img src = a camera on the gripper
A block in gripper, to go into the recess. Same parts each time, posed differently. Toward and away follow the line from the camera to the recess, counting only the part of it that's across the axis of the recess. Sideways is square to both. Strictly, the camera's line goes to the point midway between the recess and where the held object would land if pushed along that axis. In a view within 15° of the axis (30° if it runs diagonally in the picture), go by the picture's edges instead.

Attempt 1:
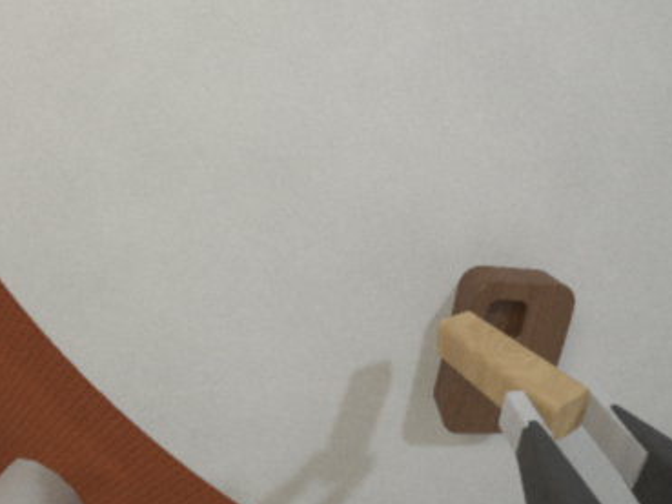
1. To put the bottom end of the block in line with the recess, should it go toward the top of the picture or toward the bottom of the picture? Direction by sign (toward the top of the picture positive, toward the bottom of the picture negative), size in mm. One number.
-4.8
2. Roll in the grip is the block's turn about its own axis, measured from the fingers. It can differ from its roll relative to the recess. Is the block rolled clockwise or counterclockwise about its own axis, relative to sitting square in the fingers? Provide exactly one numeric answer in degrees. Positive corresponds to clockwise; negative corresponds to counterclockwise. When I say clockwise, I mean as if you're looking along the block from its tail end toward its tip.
-5
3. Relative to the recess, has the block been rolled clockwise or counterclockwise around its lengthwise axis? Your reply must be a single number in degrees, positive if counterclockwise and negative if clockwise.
+13
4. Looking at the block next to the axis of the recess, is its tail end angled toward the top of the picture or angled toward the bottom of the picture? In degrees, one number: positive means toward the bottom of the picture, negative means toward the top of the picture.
+4
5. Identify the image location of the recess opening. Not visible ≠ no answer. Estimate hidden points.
[505, 321]
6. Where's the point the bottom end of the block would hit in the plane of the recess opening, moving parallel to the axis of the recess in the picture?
[443, 315]
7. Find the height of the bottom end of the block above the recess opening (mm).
18.6

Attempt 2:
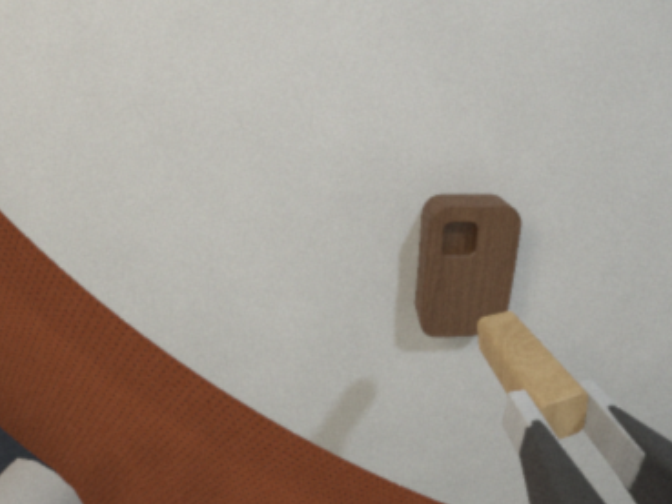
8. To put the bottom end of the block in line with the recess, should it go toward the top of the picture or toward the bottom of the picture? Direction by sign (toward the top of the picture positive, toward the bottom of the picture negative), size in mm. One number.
+13.4
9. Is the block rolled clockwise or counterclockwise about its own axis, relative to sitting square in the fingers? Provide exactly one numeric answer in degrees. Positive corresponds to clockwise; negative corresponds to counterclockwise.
-10
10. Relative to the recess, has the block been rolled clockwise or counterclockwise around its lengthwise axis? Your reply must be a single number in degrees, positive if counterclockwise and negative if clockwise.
+10
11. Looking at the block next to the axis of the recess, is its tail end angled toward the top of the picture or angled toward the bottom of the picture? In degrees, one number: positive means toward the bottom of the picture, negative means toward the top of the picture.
-7
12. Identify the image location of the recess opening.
[460, 239]
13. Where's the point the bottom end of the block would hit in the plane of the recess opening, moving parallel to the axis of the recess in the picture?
[458, 262]
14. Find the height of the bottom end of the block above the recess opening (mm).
70.9

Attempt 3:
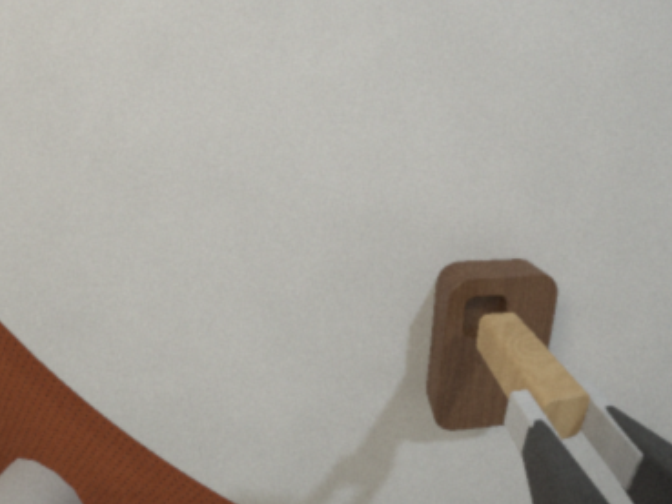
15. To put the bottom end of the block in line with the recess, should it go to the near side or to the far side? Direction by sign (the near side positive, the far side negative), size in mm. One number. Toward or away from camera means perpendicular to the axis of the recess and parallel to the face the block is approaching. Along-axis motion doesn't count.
0.0
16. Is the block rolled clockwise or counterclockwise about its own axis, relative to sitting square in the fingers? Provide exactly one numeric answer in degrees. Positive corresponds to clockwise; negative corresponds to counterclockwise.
0
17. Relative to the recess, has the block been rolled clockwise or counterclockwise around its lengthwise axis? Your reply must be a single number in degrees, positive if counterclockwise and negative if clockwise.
0
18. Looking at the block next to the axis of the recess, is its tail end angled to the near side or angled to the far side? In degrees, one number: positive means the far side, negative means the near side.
0
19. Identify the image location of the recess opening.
[485, 317]
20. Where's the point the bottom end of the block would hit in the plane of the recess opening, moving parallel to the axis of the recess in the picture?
[485, 317]
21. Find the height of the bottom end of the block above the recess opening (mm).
14.9

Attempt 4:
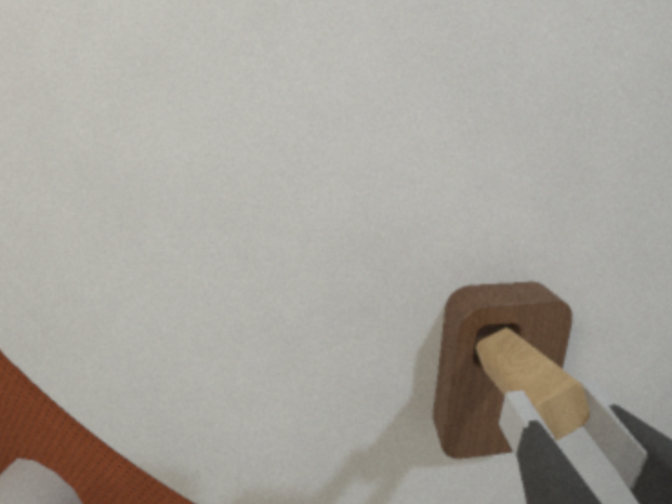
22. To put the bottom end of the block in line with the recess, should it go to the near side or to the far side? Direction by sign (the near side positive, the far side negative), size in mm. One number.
+1.4
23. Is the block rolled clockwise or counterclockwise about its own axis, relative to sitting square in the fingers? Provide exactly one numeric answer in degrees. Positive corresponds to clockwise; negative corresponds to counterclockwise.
-24
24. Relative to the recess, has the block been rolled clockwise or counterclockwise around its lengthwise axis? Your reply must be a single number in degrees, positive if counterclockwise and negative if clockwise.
+25
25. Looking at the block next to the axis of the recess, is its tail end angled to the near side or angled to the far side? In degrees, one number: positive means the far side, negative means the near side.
-9
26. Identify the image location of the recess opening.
[497, 345]
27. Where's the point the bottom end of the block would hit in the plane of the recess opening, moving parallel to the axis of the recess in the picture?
[496, 349]
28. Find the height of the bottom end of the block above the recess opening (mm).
1.7

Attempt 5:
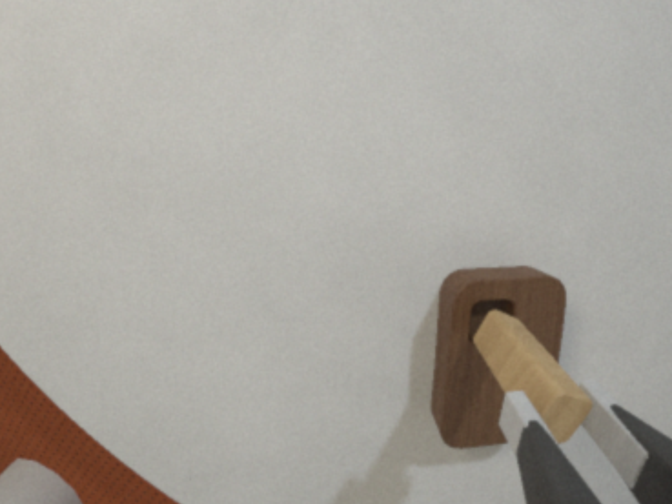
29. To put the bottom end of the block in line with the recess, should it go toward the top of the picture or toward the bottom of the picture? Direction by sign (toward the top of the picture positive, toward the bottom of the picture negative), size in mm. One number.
+2.1
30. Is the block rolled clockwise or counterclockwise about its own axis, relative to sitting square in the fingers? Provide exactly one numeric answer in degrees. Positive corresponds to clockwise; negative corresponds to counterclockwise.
+25
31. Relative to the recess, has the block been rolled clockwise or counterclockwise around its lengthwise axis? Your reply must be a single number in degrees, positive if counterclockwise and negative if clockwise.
-25
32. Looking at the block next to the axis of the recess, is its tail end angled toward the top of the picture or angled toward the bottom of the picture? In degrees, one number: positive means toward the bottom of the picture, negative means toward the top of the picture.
+6
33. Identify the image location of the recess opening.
[492, 322]
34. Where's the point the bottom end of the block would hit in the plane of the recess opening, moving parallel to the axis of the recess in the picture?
[492, 327]
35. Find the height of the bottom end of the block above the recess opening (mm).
5.3

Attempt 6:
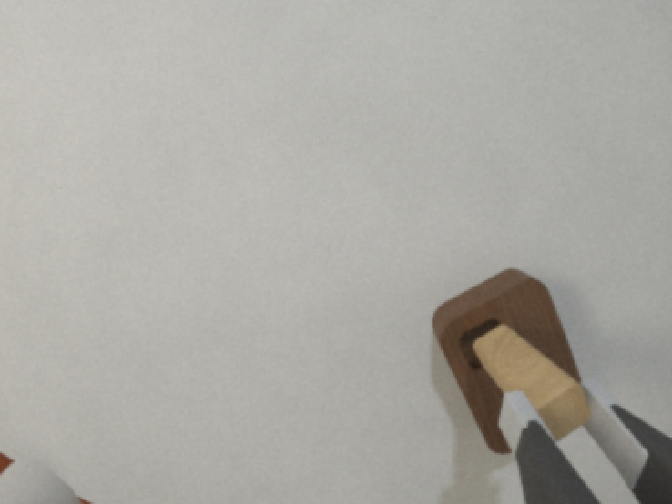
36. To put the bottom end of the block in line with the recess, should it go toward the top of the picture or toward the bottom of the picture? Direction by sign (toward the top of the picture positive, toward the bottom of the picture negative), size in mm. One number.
-2.3
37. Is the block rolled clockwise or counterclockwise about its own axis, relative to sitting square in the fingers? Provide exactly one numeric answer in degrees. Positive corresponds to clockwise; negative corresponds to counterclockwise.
-31
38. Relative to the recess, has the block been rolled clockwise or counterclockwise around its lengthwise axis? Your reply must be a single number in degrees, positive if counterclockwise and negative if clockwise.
+3
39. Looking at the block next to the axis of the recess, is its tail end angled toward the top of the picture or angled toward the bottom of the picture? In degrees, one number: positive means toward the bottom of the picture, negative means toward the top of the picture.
-1
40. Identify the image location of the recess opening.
[485, 345]
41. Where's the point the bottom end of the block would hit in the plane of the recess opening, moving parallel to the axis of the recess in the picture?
[490, 340]
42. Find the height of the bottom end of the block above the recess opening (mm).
9.7
